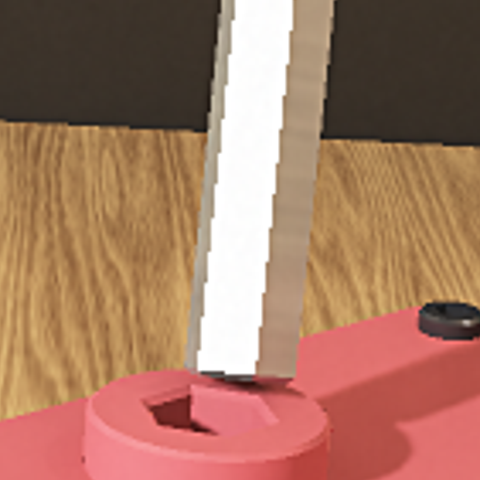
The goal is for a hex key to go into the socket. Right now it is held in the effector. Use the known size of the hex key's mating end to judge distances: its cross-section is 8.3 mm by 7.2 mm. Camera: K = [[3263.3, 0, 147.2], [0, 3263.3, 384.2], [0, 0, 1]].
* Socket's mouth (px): (209, 410)
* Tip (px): (238, 379)
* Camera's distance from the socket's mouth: 23.1 cm
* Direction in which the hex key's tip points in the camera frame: [-0.10, 0.99, 0.03]
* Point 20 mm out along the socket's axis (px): (230, 139)
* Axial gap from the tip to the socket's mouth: 1 mm
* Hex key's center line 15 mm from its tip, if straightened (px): (255, 178)
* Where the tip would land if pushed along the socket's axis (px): (237, 395)

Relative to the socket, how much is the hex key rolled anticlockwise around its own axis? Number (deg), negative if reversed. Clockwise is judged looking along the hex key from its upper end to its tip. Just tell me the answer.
-2

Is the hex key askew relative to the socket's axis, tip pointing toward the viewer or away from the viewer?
Toward

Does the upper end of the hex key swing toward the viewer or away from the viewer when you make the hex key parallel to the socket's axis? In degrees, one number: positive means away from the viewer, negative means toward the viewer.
-19

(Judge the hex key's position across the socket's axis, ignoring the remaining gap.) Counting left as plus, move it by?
2 mm

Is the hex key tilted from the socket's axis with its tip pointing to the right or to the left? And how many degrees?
1° left

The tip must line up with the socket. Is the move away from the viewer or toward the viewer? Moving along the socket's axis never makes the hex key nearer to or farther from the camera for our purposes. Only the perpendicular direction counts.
Toward
